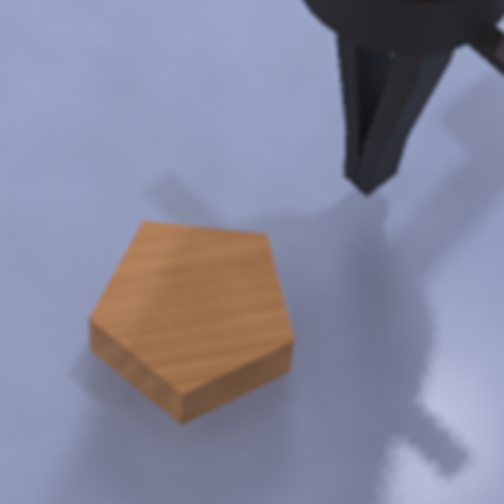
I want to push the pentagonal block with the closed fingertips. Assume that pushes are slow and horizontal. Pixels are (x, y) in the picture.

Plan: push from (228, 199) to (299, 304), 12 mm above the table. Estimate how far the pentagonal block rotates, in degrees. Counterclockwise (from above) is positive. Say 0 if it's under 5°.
-36
